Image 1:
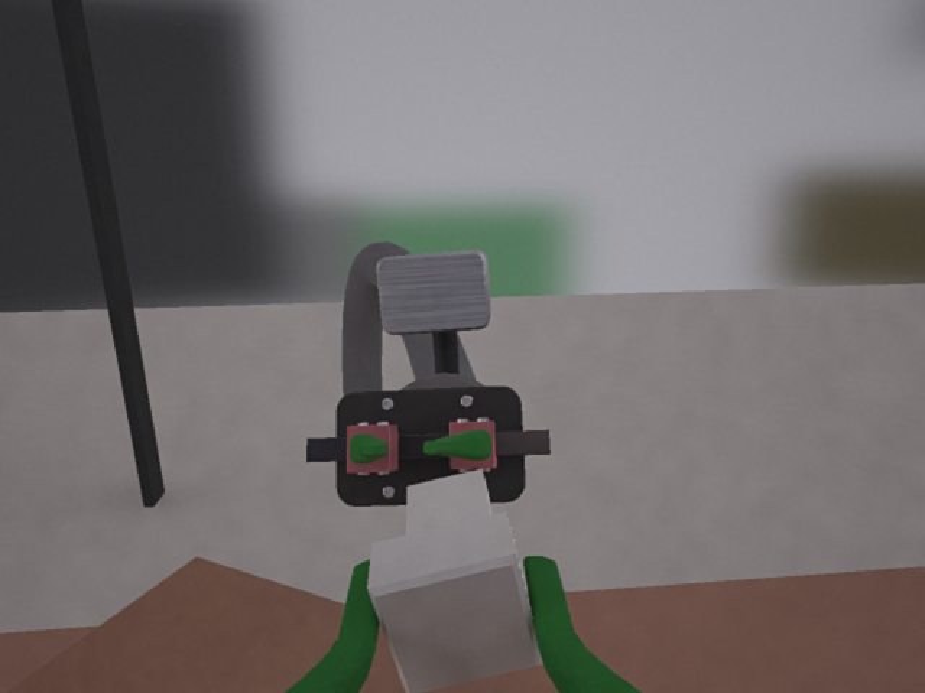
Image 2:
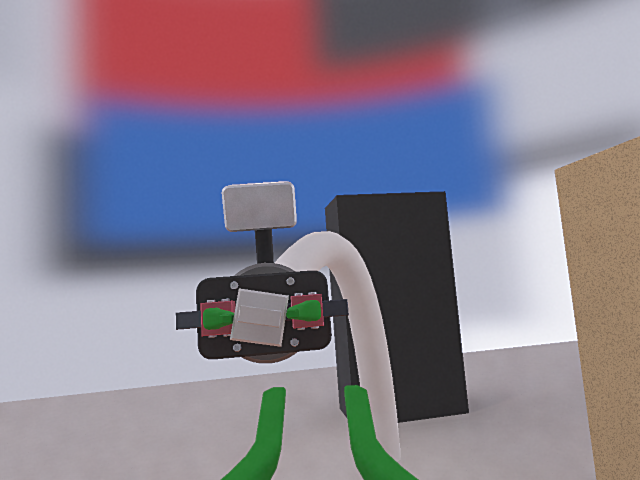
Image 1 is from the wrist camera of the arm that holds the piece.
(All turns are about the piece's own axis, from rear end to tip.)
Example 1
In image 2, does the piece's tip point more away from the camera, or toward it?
toward
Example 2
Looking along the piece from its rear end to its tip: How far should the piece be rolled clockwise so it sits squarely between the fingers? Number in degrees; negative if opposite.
+13
